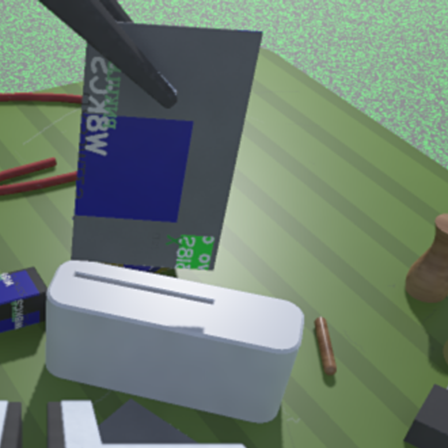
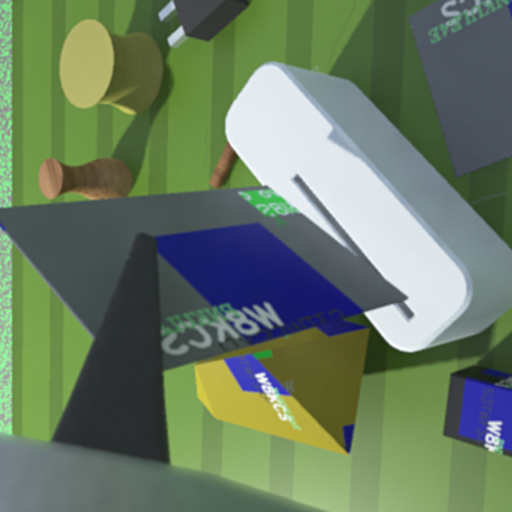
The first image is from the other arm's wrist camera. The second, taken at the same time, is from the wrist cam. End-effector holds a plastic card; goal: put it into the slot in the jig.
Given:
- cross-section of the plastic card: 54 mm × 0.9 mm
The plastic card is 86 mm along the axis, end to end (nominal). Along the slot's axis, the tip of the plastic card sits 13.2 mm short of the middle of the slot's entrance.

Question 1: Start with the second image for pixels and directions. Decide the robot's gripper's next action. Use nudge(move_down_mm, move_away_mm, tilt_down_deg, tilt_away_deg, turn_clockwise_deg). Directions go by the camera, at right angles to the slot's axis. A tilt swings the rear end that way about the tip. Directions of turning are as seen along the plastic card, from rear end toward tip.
nudge(1.3, 3.1, -5, -5, 13)
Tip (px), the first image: (141, 265)
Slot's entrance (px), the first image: (142, 287)
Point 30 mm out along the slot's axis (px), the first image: (151, 224)
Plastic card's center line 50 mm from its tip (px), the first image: (159, 137)
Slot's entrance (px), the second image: (349, 242)
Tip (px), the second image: (332, 238)
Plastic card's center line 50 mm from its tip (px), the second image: (192, 262)
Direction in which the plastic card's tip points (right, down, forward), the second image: [0.73, -0.14, 0.67]
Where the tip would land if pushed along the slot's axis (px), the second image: (358, 237)
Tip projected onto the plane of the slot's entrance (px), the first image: (138, 292)
